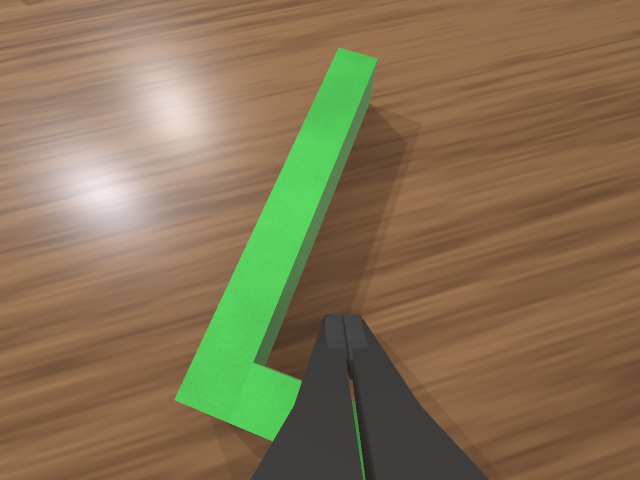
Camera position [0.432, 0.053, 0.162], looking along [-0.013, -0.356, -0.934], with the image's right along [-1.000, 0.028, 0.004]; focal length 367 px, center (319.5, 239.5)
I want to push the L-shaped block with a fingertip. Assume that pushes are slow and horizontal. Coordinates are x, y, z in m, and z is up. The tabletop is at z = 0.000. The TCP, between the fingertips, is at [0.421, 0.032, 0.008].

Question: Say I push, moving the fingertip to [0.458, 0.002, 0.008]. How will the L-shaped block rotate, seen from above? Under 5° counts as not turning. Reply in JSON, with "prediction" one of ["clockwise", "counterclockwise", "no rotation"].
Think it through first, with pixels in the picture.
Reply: The push goes from [342, 323] to [254, 257].
In the picture, it goes mostly left.
The center of mass is at [305, 265]. Projected to the push's height, it's at [305, 270].
The push's line passes below the center of mass.
Pushing left, below the center of mass, turns it clockwise.
Answer: {"prediction": "clockwise"}
